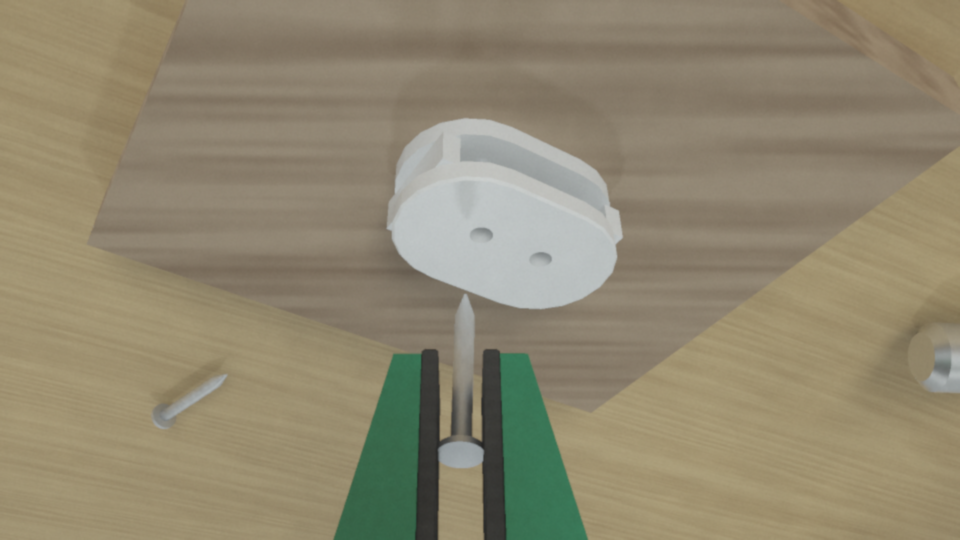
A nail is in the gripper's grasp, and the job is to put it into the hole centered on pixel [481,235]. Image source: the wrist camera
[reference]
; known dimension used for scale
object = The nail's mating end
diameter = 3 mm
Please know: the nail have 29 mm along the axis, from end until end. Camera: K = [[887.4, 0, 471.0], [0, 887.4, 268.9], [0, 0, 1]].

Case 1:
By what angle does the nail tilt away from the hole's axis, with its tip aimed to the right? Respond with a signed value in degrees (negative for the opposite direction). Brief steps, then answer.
Tip at [465, 294]
20 mm back along its center line: [462, 401]
If it were straight, that would be at [465, 407]
The difference has a component of 2.8 px to the left
At about 7.19 px/mm, that's 2.8 / 7.19 = 0.4 mm
Its rear end leans asin(0.4 / 20) = 1° that way, so its tip points to the right
So: +1
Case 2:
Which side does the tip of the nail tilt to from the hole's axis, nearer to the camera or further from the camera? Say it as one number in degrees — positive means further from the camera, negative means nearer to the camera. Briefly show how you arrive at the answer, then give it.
If it were straight, the nail would be seen about 52° from end-on
It's seen about 48° from end-on
Its rear end leans 52 - 48 = 4° nearer to the camera, so its tip points further from the camera
So: +4
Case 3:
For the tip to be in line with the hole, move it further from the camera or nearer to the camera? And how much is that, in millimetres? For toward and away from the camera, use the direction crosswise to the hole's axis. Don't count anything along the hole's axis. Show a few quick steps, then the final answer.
Tip at [465, 294], hole at [481, 235]
Gap along the axis ≈ 8.6 mm
Pushed straight in, it lands at [465, 252]
Its miss has a component of 17.2 px further from the camera
Scale that way ≈ 4.17 px/mm
Offset = 17.2 / 4.17 = 4.1 mm
So: 4.1 mm nearer
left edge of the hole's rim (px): [469, 235]
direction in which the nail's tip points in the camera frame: [0.02, -0.72, 0.69]
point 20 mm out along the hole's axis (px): [482, 339]
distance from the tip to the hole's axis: 4.8 mm
